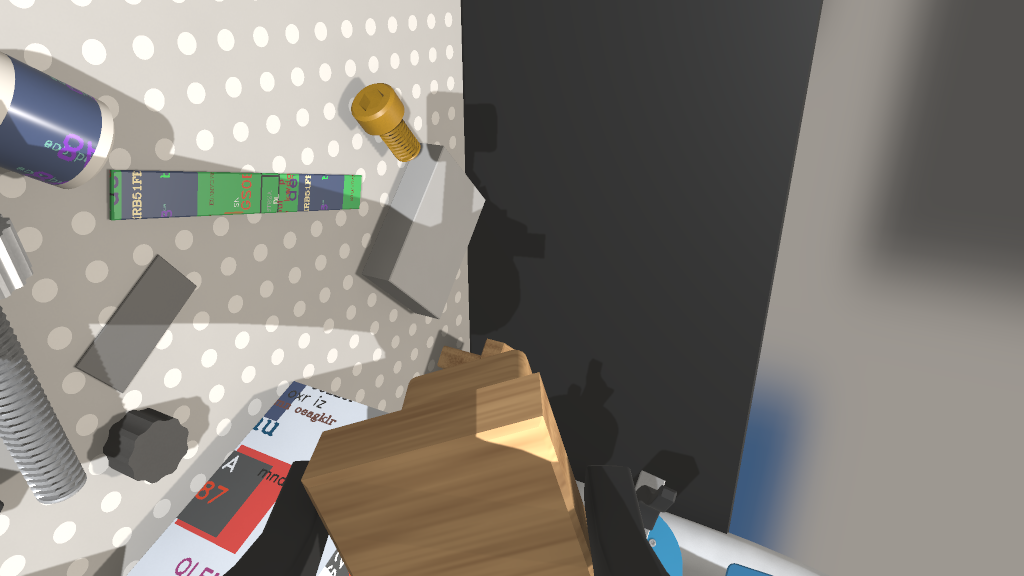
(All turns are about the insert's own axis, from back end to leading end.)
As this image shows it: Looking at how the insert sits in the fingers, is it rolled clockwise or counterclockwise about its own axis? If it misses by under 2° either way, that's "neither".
Counterclockwise
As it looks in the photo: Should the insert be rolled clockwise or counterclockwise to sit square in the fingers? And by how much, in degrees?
19° clockwise
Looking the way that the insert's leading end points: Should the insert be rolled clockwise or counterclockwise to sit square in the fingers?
Clockwise
